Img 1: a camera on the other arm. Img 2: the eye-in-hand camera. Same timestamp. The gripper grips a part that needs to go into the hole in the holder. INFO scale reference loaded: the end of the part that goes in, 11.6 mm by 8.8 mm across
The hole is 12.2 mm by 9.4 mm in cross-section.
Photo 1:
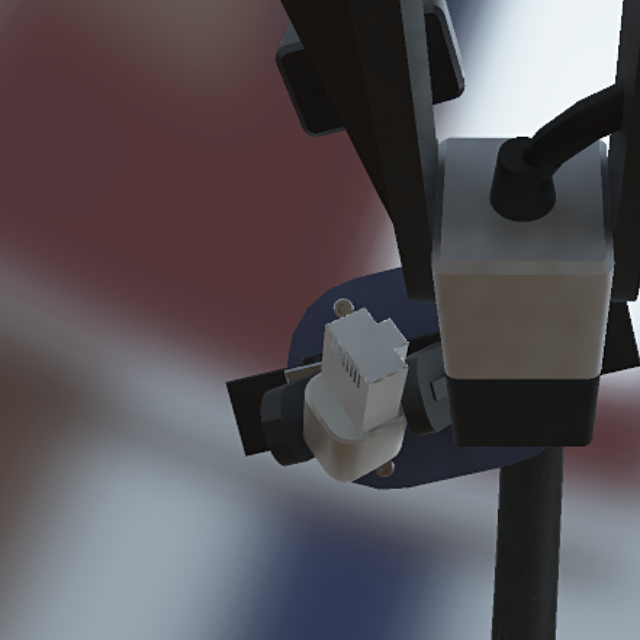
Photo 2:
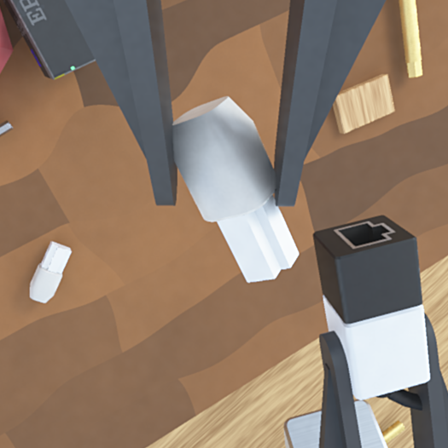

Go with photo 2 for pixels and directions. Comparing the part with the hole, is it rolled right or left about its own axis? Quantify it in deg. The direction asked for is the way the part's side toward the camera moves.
37° left
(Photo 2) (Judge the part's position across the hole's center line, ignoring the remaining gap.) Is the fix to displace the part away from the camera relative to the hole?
Yes
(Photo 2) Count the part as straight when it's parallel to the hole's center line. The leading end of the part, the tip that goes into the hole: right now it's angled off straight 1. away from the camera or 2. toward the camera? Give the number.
1
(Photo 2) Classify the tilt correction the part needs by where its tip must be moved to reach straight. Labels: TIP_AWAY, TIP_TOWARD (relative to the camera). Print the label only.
TIP_TOWARD
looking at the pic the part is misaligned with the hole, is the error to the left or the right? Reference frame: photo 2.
to the left
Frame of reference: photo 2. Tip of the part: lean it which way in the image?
Left
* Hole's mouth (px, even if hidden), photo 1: (523, 386)
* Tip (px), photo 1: (367, 345)
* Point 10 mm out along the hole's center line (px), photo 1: (523, 423)
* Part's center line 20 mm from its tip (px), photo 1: (356, 412)
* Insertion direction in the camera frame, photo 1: [0.01, -0.51, -0.86]
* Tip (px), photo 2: (272, 265)
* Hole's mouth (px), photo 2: (361, 234)
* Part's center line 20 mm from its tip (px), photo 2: (232, 180)
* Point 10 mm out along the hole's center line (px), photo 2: (355, 192)
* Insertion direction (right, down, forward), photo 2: [0.20, 0.90, 0.38]
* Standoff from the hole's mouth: 1 mm
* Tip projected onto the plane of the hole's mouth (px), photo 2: (273, 271)
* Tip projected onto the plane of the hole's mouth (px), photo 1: (365, 339)
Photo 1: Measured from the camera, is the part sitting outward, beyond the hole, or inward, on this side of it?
Outward
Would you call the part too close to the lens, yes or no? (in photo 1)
No
